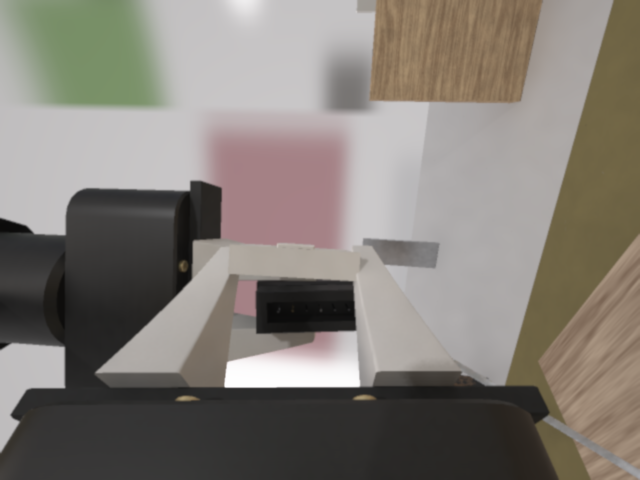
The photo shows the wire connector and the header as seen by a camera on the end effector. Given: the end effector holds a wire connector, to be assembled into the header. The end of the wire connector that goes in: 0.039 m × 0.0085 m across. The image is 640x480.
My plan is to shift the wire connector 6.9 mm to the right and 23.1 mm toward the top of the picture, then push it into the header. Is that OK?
No. That move goes the wrong way. Turn the wire connector 4° anticlockwise, as seen from its back end. Move the wire connector 6.9 mm to the right and 23.1 mm toward the bottom of the picture. Then push it straight in.

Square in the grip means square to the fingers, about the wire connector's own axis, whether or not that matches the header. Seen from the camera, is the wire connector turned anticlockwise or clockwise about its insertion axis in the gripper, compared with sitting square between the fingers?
Clockwise

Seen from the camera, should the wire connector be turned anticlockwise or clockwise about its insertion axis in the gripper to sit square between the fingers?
Anticlockwise

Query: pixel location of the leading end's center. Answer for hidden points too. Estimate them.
[297, 257]

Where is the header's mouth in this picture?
[314, 311]

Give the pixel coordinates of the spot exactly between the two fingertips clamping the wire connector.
[296, 249]

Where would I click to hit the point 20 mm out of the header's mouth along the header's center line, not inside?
[316, 326]

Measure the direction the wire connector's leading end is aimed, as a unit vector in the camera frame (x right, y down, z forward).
[-0.05, 0.00, 1.00]

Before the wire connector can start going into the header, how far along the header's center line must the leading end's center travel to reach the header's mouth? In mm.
Unclear when looking along the axis: about 0 to 11 mm. A side view would help.

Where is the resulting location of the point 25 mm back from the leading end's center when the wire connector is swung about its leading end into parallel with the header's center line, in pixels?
[296, 264]

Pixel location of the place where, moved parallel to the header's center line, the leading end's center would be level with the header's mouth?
[297, 256]

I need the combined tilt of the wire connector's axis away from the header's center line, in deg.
2°
